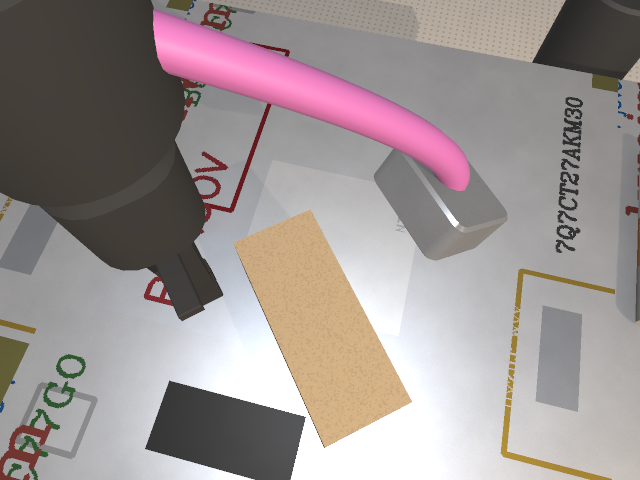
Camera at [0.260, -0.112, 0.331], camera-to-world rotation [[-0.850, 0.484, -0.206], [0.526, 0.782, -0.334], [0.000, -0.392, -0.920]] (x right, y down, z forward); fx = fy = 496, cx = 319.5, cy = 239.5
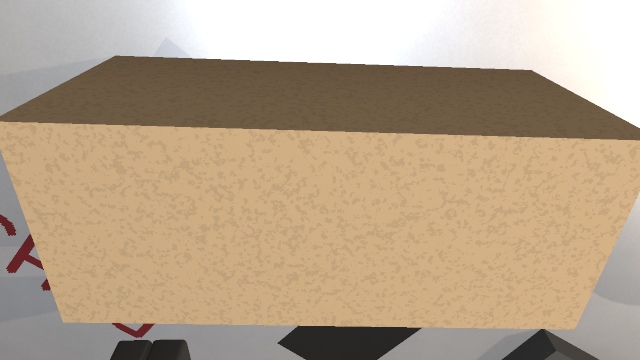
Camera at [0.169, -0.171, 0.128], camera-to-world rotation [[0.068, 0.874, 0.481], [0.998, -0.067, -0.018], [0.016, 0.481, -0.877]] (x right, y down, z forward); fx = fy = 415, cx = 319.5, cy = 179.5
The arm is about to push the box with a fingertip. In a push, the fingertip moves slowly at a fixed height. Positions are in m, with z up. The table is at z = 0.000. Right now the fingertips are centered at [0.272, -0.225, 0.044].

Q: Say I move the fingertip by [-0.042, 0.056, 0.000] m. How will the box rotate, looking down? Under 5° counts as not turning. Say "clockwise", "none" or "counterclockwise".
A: none

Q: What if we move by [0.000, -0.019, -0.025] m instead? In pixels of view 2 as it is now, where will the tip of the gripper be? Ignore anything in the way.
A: [127, 302]
